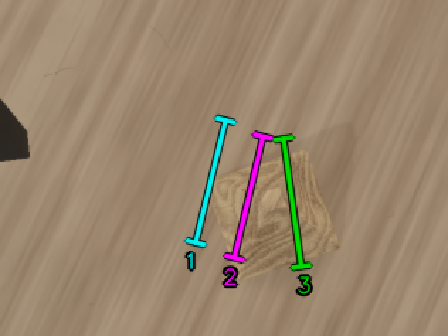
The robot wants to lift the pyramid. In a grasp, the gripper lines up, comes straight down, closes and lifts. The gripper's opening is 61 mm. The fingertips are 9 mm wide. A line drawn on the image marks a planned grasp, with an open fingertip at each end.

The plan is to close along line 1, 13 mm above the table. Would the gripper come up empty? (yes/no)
yes
